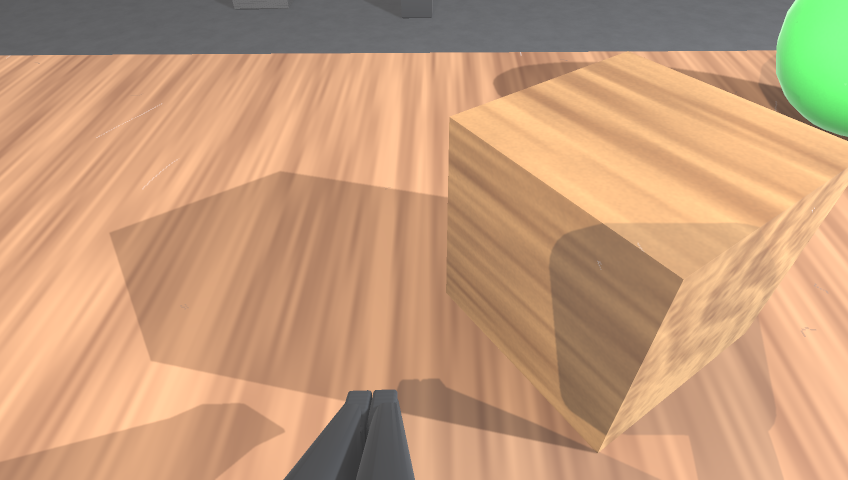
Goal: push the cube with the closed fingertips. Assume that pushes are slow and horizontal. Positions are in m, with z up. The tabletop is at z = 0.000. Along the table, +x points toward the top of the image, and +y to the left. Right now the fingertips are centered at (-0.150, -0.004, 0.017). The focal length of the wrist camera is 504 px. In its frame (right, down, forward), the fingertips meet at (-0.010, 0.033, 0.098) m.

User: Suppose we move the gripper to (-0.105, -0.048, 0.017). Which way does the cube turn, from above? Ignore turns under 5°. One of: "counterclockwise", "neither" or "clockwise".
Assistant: clockwise

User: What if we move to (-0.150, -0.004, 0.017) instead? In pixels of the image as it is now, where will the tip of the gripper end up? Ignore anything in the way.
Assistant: (373, 406)

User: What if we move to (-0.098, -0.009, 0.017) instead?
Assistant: (403, 227)

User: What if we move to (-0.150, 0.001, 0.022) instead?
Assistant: (343, 393)

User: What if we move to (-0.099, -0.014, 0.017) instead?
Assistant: (424, 229)

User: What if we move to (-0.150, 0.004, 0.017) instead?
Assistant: (330, 408)

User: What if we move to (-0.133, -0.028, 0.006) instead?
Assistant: (483, 359)
